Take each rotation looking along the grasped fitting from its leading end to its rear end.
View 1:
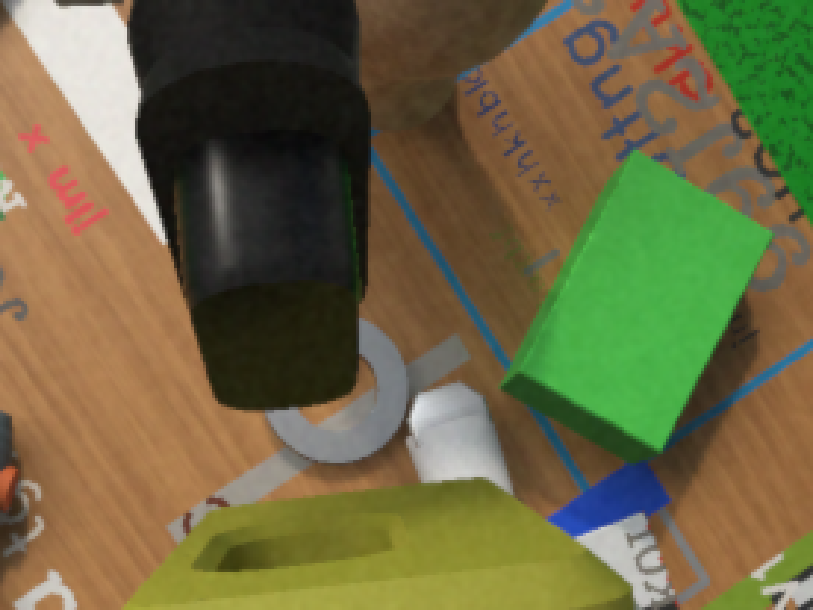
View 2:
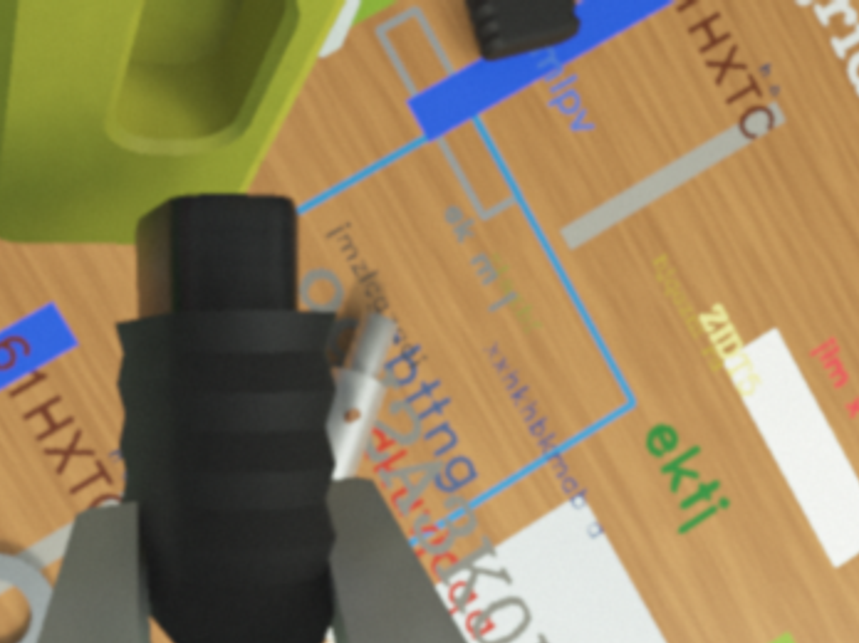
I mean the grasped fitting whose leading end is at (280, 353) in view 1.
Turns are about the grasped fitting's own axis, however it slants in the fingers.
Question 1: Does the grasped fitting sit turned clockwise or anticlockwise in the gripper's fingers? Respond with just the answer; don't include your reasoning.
Anticlockwise
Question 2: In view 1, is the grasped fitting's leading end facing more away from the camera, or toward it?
Toward
